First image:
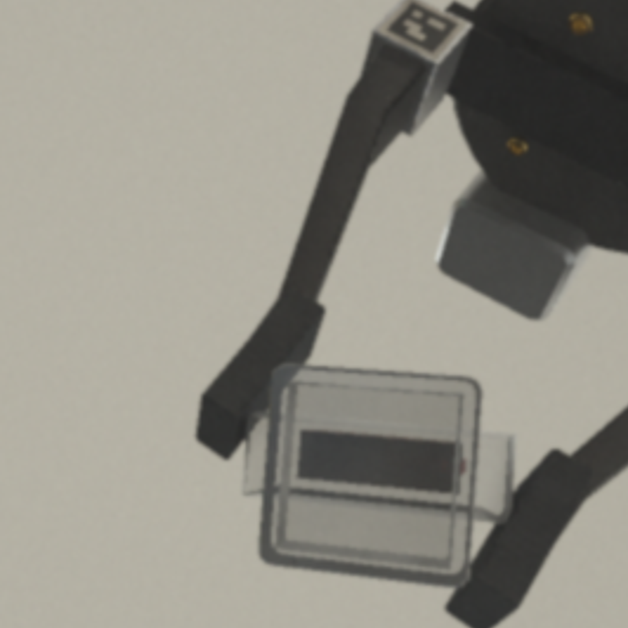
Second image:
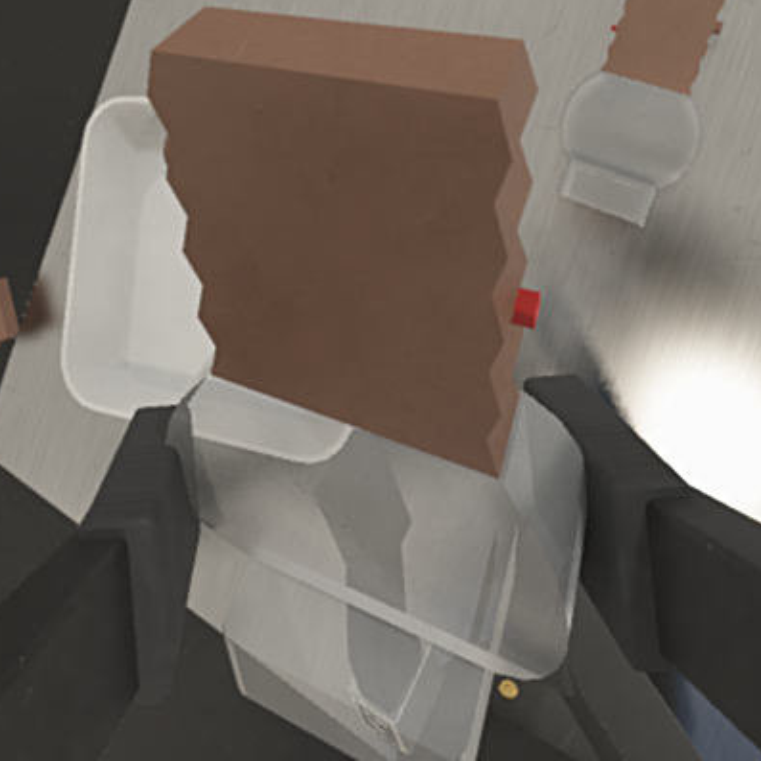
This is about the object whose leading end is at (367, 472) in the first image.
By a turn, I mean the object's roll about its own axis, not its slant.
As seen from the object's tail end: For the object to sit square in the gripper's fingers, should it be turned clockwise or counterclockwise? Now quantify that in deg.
counterclockwise, 28.4°
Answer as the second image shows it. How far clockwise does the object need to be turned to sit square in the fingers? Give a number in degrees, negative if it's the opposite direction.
-28.4
